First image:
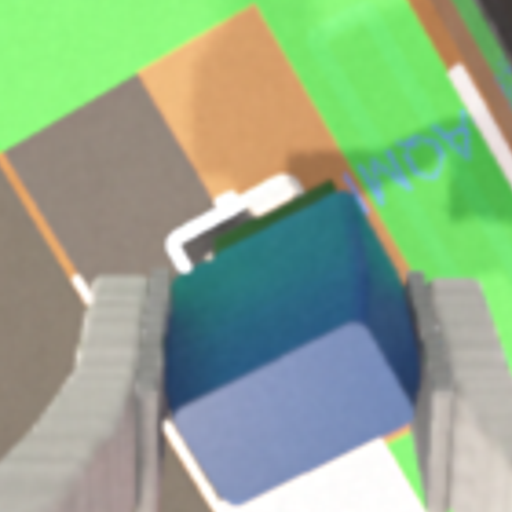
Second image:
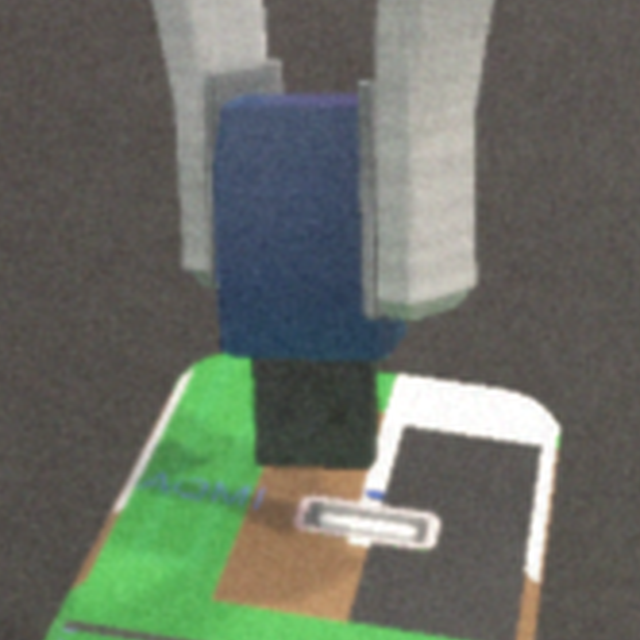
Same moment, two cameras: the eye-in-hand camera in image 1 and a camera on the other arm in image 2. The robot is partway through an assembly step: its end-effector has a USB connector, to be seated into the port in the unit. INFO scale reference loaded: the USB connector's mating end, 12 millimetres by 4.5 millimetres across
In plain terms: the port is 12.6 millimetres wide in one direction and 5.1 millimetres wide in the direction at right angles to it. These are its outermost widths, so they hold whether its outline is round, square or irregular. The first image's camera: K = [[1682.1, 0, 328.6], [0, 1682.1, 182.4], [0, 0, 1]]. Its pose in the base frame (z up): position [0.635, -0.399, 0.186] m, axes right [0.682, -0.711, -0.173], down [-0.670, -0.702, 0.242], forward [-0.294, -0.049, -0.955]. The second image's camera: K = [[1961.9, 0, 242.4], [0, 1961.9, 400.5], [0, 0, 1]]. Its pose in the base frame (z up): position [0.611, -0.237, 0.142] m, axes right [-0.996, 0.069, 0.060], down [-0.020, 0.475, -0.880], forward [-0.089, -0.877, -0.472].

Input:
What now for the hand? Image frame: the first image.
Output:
Swing the USB connector's tail end 13° left and 5° up in the image, pivoting on its tip. Twist it 3° counterclockwise, as seen from its tail end. Move the USB connector 0.005 m left and 0.003 m down in the image. Then guide it straight in.

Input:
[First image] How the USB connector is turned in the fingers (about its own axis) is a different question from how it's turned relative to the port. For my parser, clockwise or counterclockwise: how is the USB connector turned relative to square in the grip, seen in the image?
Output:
counterclockwise
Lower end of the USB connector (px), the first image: (283, 228)
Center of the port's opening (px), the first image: (245, 236)
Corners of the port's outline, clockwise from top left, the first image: (175, 243), (287, 182), (315, 229), (203, 289)
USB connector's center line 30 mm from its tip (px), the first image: (292, 376)
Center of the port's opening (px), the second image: (366, 522)
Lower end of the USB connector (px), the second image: (317, 462)
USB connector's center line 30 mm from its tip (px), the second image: (307, 166)
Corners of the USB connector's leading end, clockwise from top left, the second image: (265, 454), (380, 458), (372, 472), (254, 467)
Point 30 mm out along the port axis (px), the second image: (395, 251)
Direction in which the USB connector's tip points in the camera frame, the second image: [0.04, 0.96, 0.27]
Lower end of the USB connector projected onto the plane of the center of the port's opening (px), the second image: (313, 512)
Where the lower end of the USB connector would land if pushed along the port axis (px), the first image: (296, 211)

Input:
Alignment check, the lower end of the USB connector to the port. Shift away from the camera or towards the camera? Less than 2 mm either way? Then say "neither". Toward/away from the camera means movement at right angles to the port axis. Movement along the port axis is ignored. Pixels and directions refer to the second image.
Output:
neither
